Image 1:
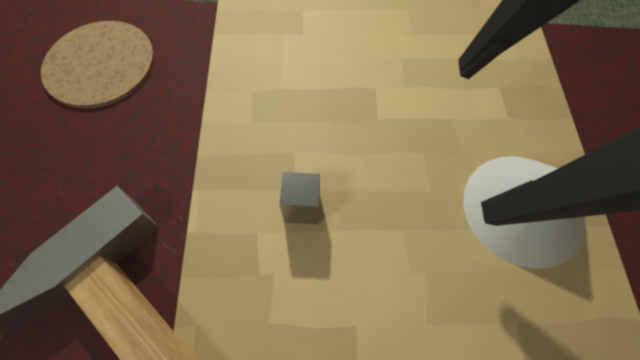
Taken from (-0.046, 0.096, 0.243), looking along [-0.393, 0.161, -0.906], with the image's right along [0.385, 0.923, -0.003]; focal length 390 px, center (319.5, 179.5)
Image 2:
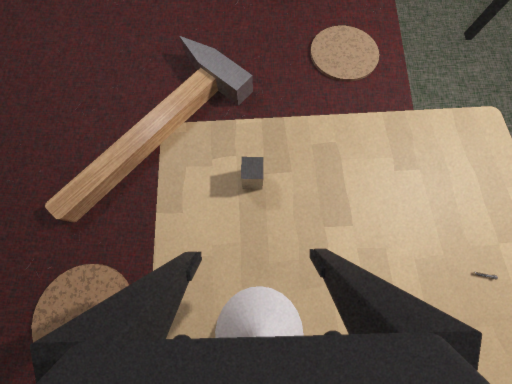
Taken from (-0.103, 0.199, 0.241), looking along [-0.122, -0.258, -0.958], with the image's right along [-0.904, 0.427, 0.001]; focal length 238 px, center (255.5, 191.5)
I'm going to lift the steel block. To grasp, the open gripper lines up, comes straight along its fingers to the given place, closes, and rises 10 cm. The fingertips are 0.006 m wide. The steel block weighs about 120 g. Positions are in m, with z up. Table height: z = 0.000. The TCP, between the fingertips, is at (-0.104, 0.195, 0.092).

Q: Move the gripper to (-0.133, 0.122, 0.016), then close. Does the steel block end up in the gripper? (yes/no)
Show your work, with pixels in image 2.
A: Open fingertips: (218, 177) and (283, 176)
Their height above the table: 0.016 m
Way in: clear.
The fingers overlap it by 0.019 m from their tips.
Width at the pads: 0.020 m
Once gripped, the pads press on it head-on.
Weight: about 120 g
Center of mass: (252, 173)
The pads can hold that.
Answer: yes
